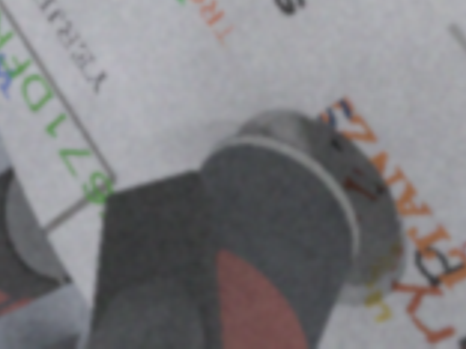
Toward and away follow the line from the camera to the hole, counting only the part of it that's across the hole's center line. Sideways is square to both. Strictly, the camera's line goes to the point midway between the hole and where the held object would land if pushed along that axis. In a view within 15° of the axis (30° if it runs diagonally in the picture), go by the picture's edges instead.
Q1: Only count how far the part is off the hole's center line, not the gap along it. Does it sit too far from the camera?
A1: Yes.
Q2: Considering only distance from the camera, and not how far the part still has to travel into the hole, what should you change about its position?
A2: Move it closer to the camera
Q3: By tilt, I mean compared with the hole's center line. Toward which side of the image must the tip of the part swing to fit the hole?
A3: Right
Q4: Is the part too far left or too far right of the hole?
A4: left
